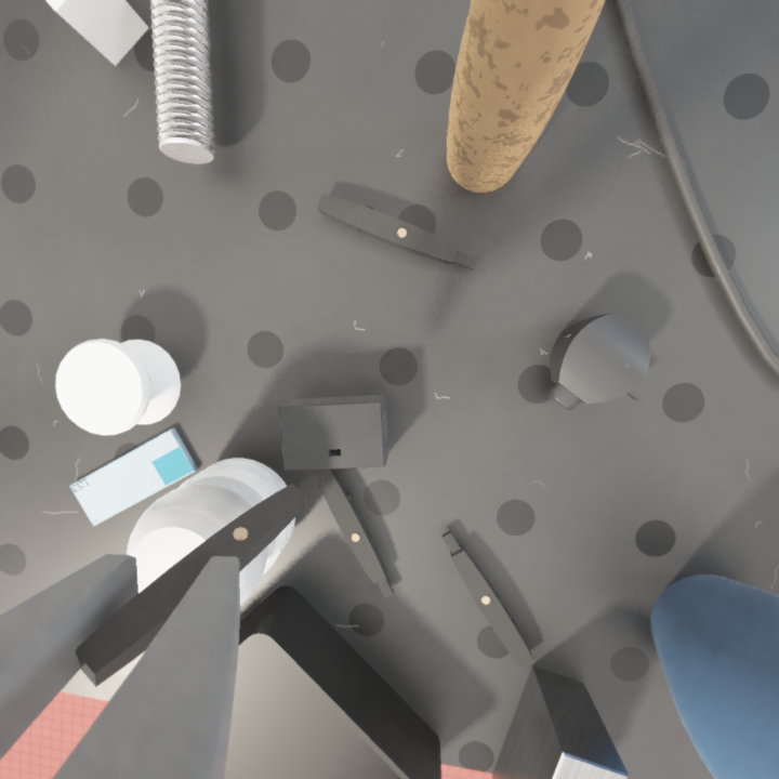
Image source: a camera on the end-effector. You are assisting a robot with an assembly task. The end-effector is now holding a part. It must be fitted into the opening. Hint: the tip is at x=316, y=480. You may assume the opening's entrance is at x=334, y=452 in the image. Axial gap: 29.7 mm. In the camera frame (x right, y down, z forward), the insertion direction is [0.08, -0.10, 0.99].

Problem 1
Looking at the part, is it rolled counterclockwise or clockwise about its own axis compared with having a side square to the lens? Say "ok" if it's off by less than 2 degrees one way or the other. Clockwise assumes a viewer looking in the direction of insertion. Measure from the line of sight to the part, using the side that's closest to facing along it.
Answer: Counterclockwise
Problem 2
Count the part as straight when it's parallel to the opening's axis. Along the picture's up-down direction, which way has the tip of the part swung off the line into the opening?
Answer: Upward
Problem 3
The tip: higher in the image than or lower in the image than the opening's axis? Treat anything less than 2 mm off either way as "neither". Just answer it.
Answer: neither
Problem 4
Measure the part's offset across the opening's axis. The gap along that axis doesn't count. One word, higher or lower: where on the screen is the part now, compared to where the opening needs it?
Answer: lower
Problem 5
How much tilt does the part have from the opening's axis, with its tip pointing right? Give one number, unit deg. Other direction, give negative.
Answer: 25
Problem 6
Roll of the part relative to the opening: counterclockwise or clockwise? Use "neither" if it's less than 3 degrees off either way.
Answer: Clockwise
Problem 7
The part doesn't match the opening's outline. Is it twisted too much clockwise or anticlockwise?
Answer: clockwise
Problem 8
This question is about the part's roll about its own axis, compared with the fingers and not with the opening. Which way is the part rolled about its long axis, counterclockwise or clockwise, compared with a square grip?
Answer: Clockwise
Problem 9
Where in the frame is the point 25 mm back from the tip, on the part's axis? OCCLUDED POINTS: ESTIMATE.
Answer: x=258, y=527
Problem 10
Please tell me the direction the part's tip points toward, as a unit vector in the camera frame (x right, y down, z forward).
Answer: [0.49, -0.32, 0.81]
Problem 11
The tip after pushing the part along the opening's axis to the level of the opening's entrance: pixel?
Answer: x=334, y=455
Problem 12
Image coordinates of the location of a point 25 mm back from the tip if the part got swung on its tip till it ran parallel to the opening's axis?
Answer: x=292, y=512
